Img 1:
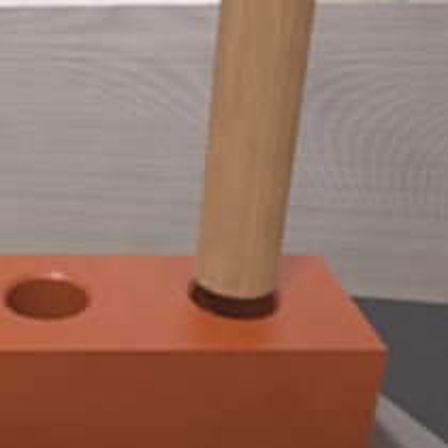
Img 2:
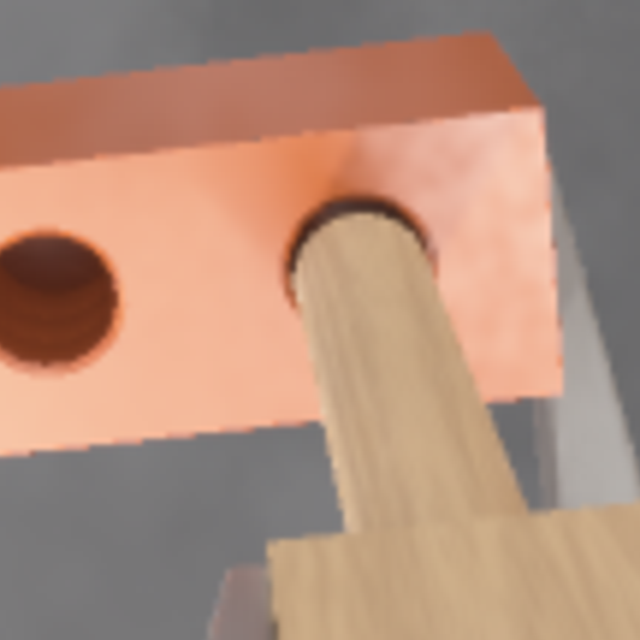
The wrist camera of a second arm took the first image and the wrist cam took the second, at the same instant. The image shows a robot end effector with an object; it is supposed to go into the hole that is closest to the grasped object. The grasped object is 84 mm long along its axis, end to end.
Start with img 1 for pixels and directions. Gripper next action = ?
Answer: It's lined up and straight, so slide it straight in.
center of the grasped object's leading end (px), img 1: [235, 276]
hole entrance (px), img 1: [233, 294]
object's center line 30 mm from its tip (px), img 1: [259, 63]
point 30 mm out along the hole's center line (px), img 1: [258, 85]
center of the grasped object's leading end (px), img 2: [361, 278]
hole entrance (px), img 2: [359, 268]
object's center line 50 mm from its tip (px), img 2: [447, 560]
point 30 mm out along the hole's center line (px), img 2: [403, 411]
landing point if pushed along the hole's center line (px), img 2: [358, 267]
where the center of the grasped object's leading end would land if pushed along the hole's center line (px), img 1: [232, 294]
